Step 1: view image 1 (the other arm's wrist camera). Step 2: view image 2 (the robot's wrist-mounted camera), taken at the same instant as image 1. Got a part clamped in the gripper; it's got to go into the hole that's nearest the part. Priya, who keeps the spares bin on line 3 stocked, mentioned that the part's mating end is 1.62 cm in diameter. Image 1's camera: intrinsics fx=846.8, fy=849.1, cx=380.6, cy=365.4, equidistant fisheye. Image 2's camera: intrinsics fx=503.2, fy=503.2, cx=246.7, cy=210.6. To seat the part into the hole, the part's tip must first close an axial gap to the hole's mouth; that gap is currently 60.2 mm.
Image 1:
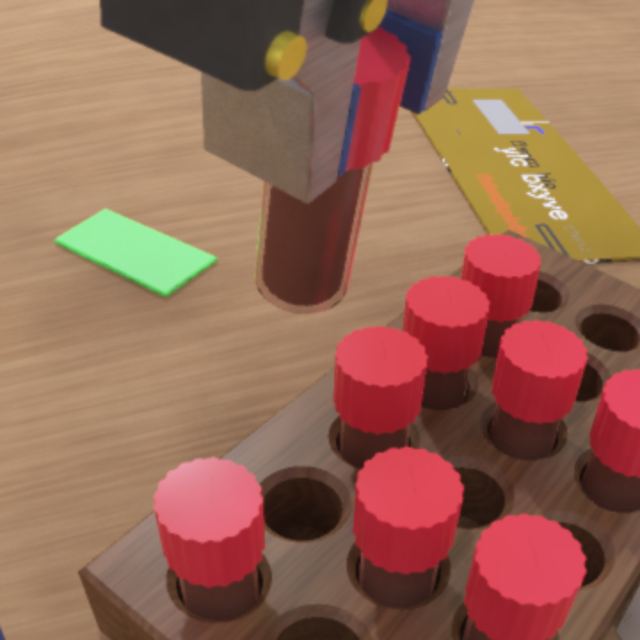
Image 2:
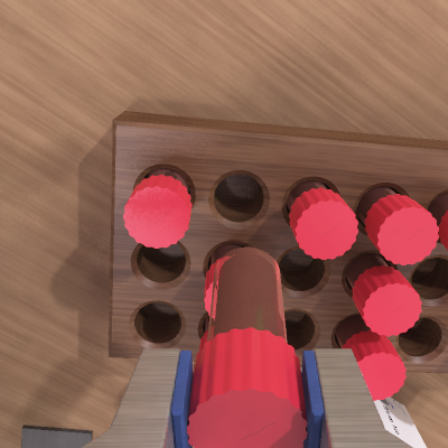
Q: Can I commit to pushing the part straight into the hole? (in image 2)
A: No. Tilt the part's rear end 5° right and 9° towards the camera, pivoting on its tip. Move the part 1.0 mm right. Then guide it straight in.
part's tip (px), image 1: [300, 283]
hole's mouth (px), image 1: [301, 503]
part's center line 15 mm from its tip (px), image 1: [310, 217]
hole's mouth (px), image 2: [239, 200]
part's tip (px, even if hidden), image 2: [247, 272]
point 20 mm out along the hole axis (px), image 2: [242, 218]
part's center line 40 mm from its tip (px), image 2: [247, 403]
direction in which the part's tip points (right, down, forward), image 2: [0.00, -0.47, 0.88]
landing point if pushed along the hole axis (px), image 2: [236, 200]
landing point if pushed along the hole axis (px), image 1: [300, 506]
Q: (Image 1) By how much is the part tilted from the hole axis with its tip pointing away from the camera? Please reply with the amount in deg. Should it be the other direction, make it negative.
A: 8
